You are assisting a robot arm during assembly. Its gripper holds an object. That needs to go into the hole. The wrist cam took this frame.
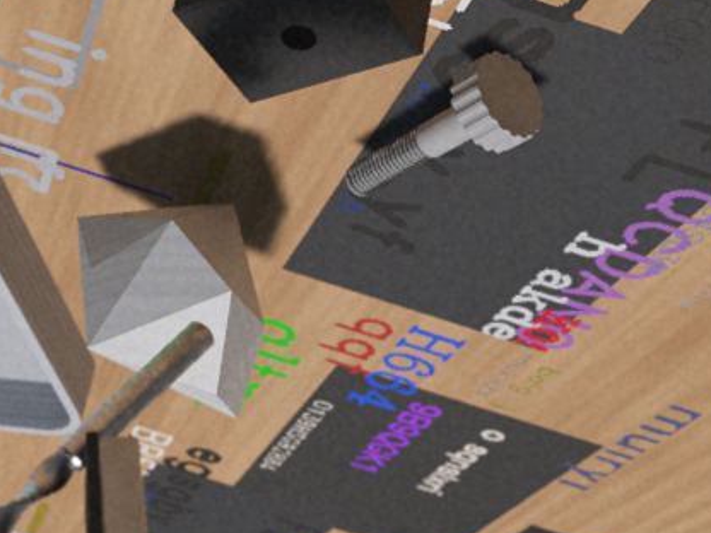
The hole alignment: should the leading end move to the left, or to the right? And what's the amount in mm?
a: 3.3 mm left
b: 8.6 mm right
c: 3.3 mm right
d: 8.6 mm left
c
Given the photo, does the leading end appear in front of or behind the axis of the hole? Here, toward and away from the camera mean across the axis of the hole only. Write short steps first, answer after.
Leading end at [204, 331], hole at [298, 38]
Gap along the axis ≈ 38.2 mm
Pushed straight in, it lands at [261, 89]
Its miss has a component of 57.9 px away from the viewer
Scale that way ≈ 5.13 px/mm
Offset = 57.9 / 5.13 = 11.3 mm
So: Behind
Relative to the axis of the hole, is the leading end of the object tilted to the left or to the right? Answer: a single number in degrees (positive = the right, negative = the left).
30
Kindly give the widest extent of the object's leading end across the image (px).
32
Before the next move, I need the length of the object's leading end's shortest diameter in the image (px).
14
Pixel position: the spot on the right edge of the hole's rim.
[316, 41]
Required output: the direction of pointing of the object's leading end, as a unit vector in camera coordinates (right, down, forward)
[0.70, -0.63, 0.34]
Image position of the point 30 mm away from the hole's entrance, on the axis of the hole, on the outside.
[255, 231]
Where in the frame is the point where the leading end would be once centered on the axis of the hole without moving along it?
[242, 290]
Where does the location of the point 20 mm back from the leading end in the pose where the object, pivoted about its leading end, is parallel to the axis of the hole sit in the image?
[169, 479]
